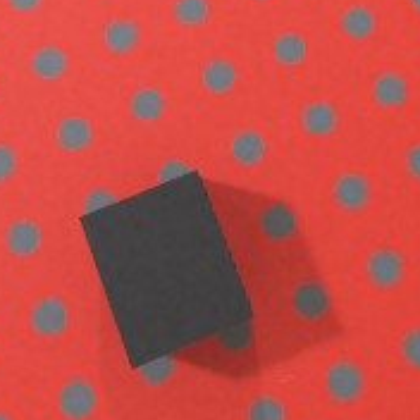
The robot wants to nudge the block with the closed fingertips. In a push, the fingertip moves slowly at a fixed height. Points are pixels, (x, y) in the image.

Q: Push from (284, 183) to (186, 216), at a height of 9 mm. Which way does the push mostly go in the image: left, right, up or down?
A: left

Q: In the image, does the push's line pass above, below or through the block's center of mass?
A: Above it

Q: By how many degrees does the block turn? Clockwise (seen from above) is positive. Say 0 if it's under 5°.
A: -27
